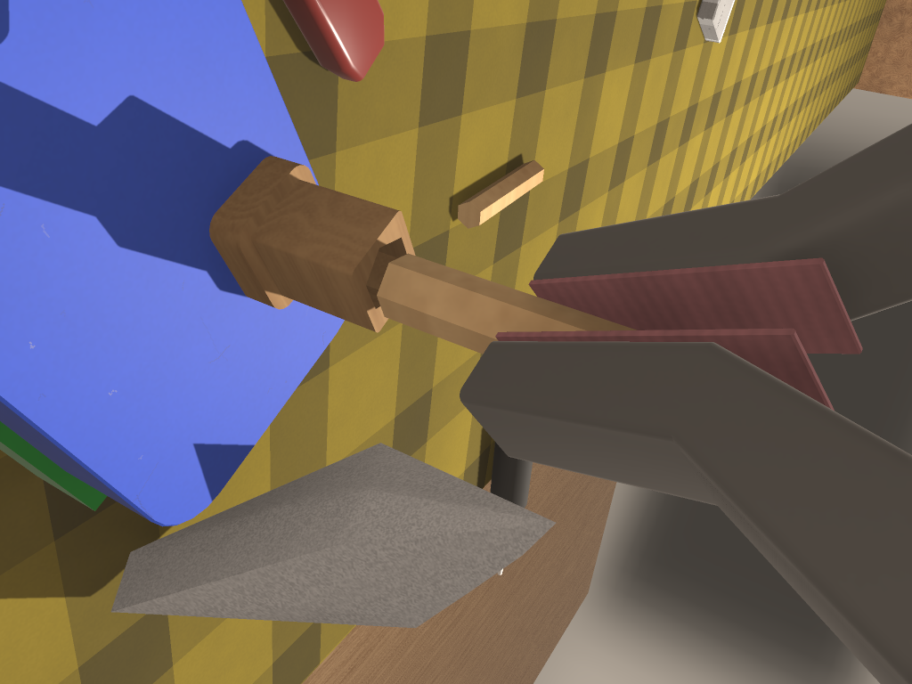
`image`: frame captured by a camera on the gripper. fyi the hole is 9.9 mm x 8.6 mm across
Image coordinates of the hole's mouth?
(388, 273)
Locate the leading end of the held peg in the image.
(396, 285)
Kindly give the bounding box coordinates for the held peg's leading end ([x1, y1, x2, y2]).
[377, 254, 413, 315]
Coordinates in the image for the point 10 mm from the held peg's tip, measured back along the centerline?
(462, 308)
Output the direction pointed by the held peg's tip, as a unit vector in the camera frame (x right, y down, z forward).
[-0.86, -0.32, 0.40]
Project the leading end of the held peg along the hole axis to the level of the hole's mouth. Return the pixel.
(386, 281)
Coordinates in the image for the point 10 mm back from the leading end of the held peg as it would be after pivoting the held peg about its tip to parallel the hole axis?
(462, 308)
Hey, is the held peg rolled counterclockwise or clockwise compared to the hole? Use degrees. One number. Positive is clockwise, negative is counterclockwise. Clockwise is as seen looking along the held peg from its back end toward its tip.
+2
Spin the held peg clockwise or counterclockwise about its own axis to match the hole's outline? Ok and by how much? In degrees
2 deg counterclockwise
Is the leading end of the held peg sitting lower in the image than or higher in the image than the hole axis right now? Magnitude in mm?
1.1 mm lower
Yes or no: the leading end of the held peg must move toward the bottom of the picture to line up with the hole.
No
